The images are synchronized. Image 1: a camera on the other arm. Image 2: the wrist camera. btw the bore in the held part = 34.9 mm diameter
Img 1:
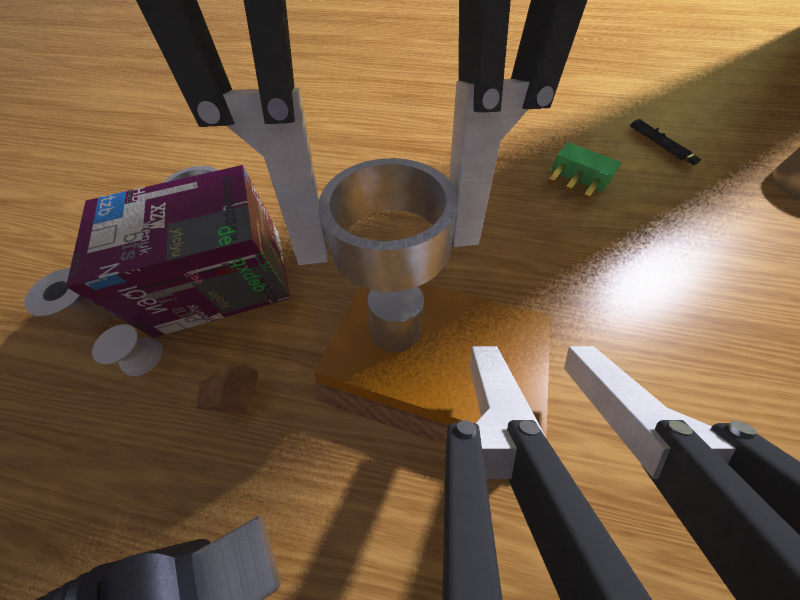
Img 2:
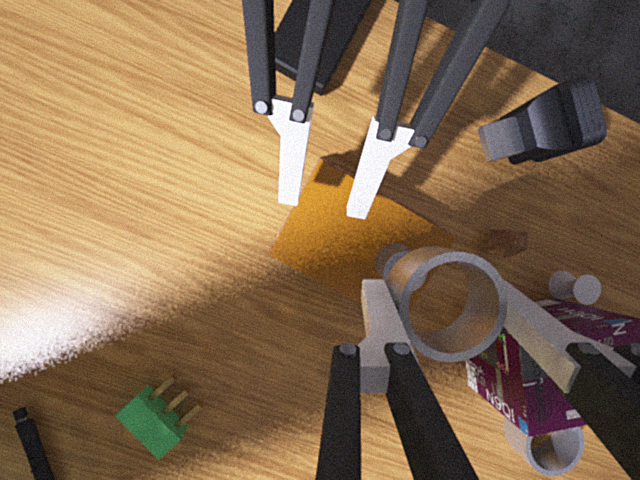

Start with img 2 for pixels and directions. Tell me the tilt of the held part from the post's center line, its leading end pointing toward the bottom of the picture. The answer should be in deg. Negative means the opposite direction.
5
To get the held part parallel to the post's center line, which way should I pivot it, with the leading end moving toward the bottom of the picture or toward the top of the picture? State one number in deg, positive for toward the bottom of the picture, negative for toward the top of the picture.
-5
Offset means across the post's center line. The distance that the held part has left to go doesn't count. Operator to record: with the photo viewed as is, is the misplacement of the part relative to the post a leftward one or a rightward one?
Rightward
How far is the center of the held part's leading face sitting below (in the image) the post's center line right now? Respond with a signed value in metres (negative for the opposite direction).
0.0008
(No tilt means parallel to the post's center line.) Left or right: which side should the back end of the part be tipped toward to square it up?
Left
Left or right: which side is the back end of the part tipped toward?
Right
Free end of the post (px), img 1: [395, 298]
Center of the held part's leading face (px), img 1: [391, 243]
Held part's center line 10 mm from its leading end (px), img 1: [389, 222]
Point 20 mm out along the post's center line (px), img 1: [396, 264]
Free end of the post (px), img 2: [405, 272]
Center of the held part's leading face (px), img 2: [430, 293]
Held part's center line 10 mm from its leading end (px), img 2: [441, 300]
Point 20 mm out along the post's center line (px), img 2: [417, 284]
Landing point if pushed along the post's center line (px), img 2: [408, 273]
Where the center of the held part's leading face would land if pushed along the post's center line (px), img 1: [390, 298]
